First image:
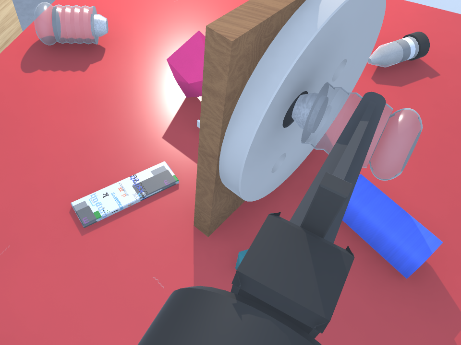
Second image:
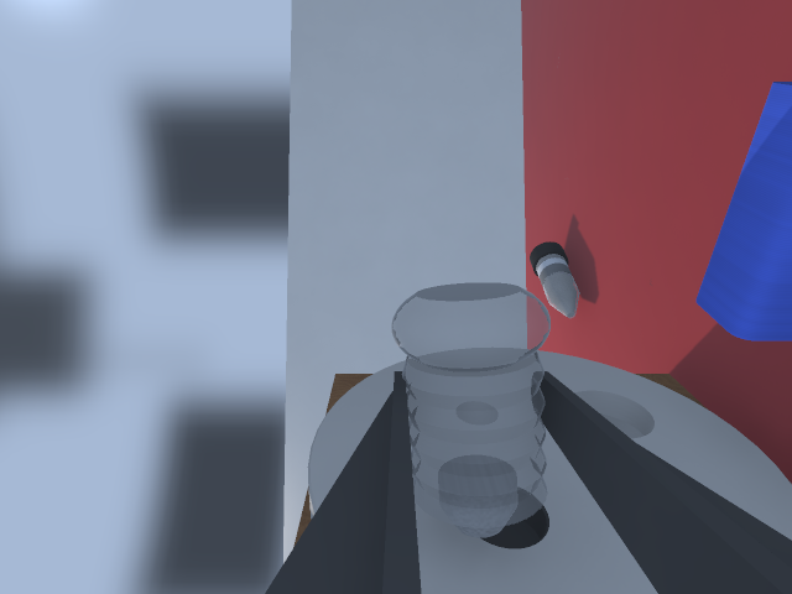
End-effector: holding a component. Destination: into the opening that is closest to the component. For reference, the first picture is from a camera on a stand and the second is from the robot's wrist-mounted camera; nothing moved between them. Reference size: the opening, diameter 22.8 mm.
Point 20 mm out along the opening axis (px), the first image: (324, 128)
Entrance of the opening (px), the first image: (295, 109)
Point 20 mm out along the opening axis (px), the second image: (510, 454)
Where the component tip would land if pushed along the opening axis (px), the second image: (478, 528)
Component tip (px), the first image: (297, 106)
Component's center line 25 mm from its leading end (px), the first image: (340, 123)
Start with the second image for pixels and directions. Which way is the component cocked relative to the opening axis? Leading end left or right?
Right
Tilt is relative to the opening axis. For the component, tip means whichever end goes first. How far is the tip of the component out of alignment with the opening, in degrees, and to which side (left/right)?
7 degrees, right
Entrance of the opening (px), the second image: (504, 513)
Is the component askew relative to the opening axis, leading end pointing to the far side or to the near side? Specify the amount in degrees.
9° to the near side
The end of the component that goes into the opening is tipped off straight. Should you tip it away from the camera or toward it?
away
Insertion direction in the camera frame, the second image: [0.00, 0.94, 0.34]
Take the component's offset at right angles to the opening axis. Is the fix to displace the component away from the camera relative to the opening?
Yes
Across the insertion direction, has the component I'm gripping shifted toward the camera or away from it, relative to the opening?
It has shifted toward the camera.
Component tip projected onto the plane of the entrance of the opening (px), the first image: (293, 103)
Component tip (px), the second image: (479, 521)
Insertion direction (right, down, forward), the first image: [-0.77, -0.56, 0.32]
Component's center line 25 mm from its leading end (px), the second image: (474, 434)
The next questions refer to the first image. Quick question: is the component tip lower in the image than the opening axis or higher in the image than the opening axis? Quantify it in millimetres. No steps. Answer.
2.0 mm higher
